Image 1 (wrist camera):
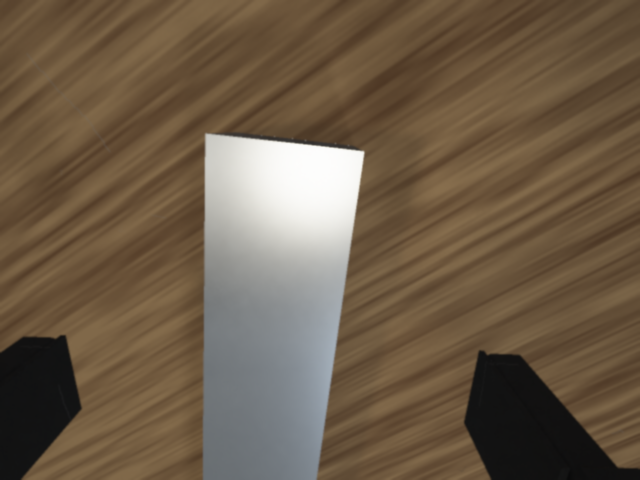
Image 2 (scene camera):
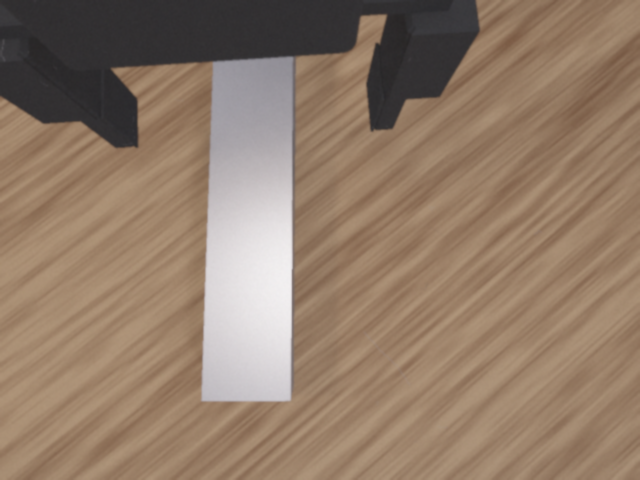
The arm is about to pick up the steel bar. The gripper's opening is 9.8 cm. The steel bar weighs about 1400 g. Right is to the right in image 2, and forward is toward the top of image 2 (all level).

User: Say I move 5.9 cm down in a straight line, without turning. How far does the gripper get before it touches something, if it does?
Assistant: About 4.2 cm
